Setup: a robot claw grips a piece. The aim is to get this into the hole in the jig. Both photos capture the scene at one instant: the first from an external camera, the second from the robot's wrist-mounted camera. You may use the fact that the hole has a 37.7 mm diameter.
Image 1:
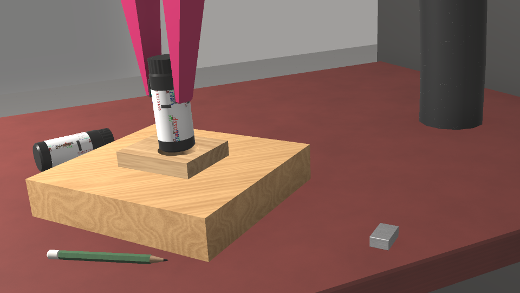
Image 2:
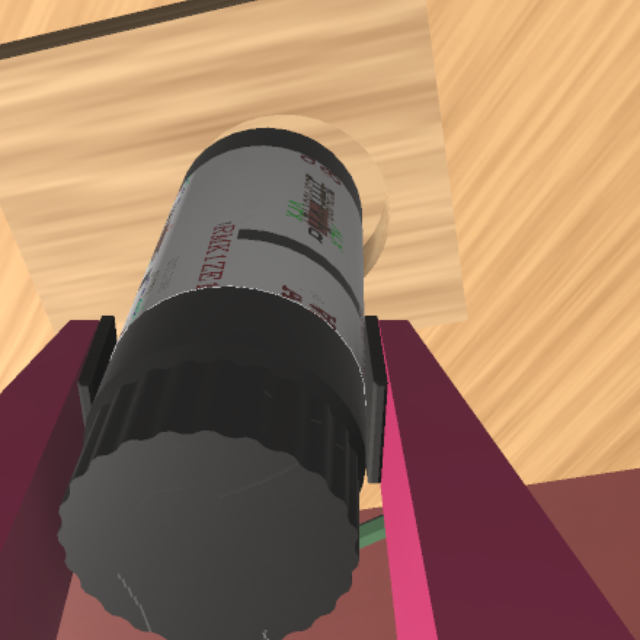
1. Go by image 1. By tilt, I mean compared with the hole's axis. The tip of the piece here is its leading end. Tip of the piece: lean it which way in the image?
Left

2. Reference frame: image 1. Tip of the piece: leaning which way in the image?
Right

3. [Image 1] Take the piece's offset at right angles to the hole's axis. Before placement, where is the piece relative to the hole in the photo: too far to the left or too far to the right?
It's too far to the left.

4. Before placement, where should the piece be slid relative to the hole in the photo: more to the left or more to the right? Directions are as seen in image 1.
It should be slid more to the right.

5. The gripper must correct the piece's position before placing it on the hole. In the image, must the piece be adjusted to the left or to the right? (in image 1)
To the right

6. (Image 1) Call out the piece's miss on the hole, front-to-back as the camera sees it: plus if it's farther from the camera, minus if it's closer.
+2.9 mm

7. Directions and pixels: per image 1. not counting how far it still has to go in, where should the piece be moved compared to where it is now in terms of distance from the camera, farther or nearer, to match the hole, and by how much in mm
nearer, 2.9 mm

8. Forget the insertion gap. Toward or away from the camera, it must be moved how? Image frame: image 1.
Toward the camera
